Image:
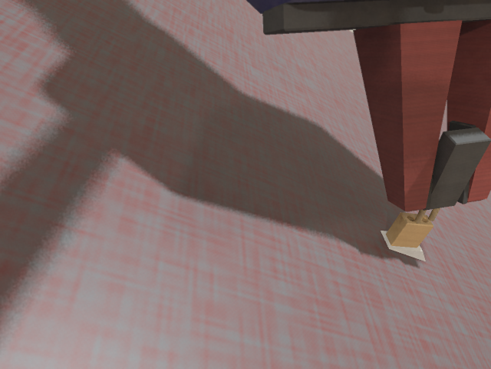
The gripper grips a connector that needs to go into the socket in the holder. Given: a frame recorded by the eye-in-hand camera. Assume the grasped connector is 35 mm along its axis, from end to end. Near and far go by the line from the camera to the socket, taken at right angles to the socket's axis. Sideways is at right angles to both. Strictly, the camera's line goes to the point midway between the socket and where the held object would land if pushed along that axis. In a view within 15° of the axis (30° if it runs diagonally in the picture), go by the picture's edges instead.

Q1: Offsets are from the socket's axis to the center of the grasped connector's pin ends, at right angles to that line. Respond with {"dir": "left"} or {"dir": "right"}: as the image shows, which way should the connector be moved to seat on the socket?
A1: {"dir": "left"}

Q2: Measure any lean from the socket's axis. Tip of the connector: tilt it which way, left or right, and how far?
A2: 7° to the left

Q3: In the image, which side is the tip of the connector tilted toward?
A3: Right

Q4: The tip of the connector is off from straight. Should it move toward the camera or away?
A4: toward
